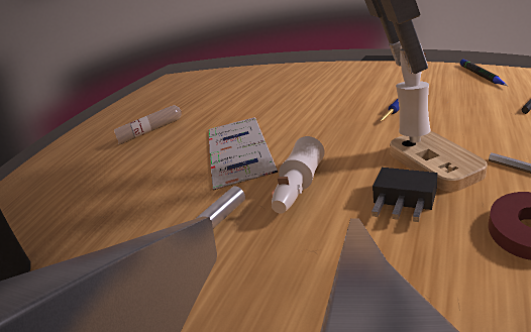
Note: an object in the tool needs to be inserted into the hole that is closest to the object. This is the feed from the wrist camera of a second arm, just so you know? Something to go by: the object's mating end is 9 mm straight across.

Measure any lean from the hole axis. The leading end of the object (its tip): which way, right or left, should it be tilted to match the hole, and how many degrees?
Left, 2.3°
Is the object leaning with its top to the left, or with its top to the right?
Top to the left
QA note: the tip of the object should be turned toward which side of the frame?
Left
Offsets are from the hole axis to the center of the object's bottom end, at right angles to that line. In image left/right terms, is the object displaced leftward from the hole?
No
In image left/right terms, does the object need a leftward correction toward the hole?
Yes
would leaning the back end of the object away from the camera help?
no
